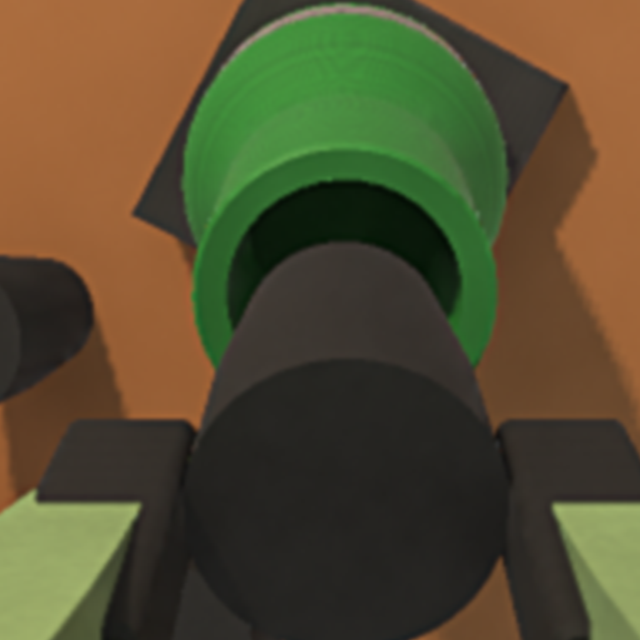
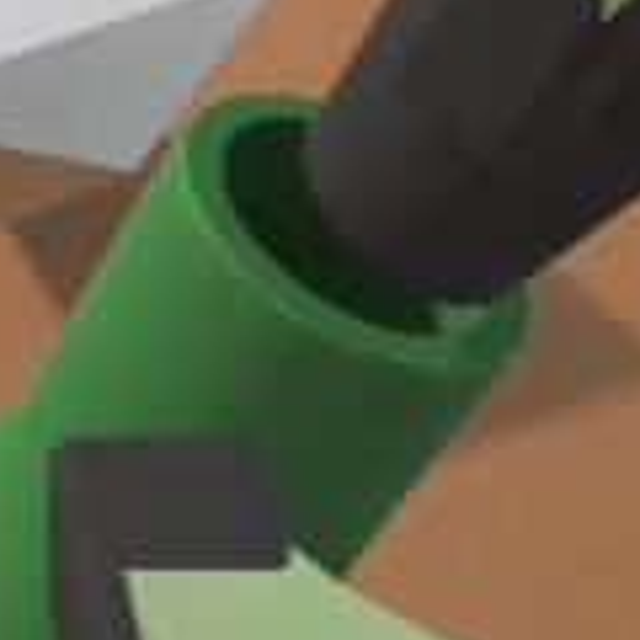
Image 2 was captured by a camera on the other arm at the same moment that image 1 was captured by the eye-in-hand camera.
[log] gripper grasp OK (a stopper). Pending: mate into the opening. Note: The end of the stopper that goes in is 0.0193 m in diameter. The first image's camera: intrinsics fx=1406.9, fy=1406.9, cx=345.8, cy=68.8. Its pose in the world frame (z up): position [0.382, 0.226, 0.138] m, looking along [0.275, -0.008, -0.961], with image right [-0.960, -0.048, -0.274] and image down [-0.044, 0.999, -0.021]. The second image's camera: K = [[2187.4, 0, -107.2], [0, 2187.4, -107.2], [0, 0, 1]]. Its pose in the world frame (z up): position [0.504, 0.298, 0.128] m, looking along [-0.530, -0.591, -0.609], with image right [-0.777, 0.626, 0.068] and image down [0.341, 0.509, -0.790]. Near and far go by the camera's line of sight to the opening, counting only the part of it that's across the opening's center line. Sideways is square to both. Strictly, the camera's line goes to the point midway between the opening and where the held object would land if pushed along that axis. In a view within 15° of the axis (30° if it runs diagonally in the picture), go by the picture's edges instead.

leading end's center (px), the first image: x=343, y=335
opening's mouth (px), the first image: x=344, y=295
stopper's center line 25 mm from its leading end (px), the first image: x=346, y=504
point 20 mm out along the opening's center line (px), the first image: x=344, y=380
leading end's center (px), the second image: x=409, y=205
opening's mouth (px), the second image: x=357, y=222
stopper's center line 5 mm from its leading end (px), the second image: x=455, y=154
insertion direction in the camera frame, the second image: [-0.37, 0.78, 0.51]
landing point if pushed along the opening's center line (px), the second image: x=381, y=245
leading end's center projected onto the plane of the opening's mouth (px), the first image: x=343, y=321
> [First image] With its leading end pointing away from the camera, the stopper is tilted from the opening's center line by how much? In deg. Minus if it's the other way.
-6
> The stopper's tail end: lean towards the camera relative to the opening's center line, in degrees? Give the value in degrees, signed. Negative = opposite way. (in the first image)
-6
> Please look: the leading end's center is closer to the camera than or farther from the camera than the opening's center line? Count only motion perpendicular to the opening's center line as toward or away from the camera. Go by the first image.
farther
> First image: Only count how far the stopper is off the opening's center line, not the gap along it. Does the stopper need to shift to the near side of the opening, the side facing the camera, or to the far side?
near
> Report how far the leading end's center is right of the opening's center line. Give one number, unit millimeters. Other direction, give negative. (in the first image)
-0.1
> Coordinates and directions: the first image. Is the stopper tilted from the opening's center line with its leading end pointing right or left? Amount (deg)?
left, 1°
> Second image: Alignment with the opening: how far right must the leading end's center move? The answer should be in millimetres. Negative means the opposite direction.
-2.1
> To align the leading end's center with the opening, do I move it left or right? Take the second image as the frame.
left
